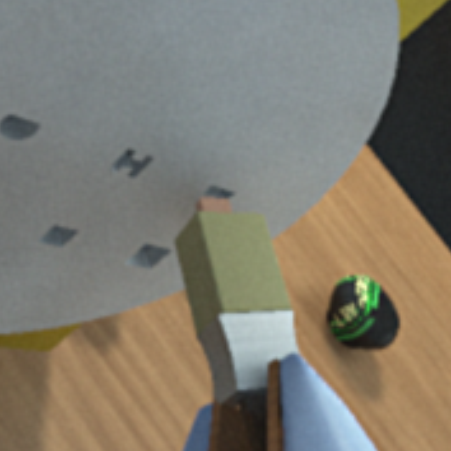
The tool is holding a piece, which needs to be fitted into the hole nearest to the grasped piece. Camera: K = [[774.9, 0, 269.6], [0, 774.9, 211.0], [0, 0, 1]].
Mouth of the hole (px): (219,193)
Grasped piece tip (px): (211,201)
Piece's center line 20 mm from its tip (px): (243,321)
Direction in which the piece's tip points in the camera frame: [-0.26, -0.85, 0.45]
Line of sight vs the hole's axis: 56°
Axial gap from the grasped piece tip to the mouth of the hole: 2.6 mm
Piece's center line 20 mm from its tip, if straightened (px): (254,312)
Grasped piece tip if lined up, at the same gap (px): (224,206)
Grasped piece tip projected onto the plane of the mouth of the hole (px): (206,188)
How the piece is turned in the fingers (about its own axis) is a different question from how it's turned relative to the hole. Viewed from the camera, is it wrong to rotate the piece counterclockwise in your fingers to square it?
Yes
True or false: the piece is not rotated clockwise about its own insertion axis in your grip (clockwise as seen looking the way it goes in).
True
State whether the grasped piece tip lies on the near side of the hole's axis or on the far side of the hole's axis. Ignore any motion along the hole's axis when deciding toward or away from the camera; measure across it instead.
Near side
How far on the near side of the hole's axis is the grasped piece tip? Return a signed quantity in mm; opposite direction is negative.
2.5
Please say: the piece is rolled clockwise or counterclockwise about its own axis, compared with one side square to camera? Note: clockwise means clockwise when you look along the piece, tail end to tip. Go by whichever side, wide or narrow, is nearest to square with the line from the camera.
Clockwise
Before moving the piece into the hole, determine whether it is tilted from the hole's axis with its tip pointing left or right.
Right
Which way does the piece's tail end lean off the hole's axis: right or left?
Left
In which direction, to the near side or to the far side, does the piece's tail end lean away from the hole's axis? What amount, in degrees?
Far side, 5°
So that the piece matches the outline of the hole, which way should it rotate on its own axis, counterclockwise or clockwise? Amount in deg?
Unclear from this view: probably between 25° clockwise and 9° counterclockwise. I'd look again from closer, or from another side.
